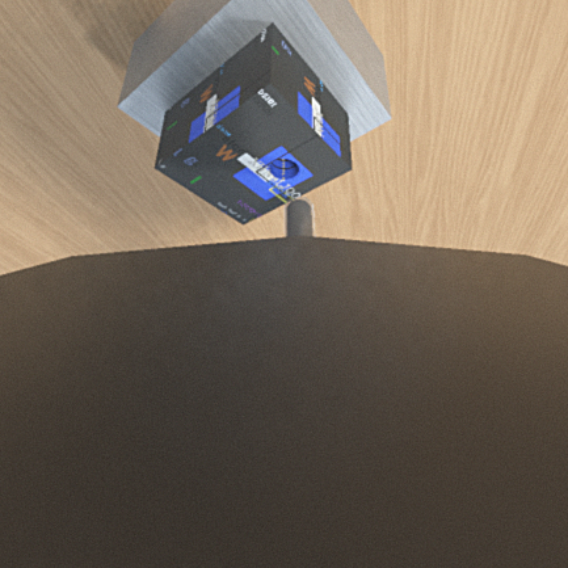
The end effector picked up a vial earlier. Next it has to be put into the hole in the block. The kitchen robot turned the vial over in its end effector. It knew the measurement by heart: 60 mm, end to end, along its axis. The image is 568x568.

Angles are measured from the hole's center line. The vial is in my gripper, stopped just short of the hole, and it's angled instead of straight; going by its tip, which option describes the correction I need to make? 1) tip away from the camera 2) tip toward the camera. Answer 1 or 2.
2
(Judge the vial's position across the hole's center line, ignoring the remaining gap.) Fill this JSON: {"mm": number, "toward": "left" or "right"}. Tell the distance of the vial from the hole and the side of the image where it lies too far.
{"mm": 5, "toward": "right"}
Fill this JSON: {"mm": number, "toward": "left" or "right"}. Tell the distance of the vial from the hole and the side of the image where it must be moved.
{"mm": 5, "toward": "left"}
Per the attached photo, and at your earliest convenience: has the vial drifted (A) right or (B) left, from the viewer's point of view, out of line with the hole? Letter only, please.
A
